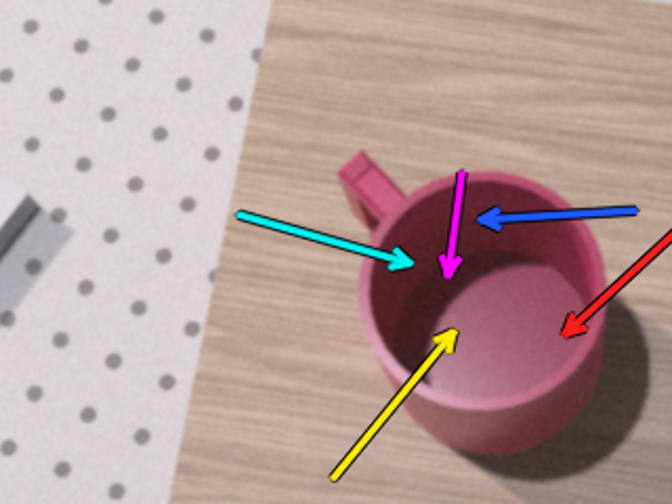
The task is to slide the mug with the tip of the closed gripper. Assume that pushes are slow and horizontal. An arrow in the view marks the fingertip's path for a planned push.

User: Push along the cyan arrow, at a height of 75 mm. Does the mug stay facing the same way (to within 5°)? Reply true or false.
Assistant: true
